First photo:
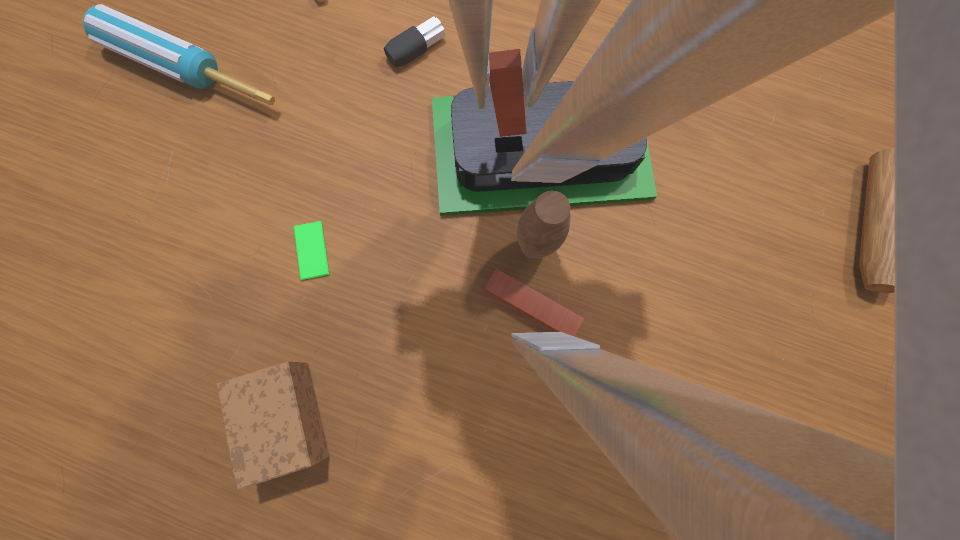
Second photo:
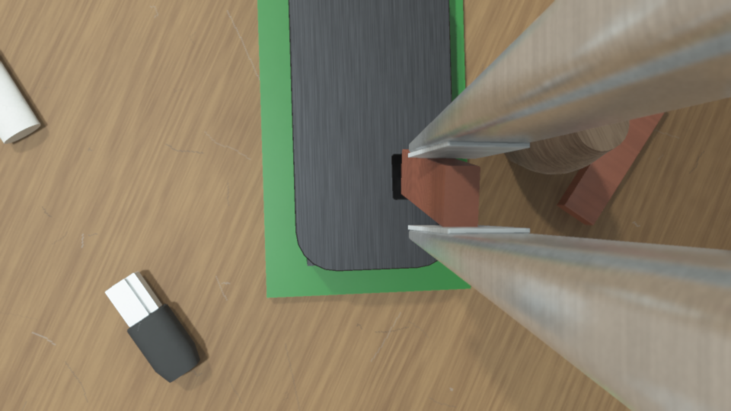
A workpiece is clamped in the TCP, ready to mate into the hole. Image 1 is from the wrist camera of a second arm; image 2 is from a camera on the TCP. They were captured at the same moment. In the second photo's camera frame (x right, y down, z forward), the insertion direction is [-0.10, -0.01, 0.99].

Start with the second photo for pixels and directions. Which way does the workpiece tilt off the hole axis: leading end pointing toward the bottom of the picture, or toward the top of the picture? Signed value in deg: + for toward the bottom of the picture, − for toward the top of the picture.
-8
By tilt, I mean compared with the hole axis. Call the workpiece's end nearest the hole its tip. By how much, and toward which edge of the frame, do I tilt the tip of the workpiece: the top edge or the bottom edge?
8° toward the bottom edge
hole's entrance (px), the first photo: (508, 144)
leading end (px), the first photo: (512, 128)
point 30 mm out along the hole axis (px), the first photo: (513, 114)
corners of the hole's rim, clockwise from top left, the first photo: (494, 138), (521, 136), (522, 150), (496, 152)
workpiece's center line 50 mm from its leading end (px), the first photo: (504, 68)
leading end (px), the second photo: (414, 171)
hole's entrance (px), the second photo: (405, 176)
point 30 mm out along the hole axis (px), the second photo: (423, 172)
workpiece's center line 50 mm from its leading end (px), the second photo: (455, 193)
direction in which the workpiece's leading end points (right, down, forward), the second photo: [-0.11, -0.16, 0.98]
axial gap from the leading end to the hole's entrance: 17 mm
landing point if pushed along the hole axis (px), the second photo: (405, 174)
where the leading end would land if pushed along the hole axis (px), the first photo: (510, 144)
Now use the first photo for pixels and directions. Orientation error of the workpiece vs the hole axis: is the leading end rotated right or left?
right
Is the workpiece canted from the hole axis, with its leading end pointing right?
yes
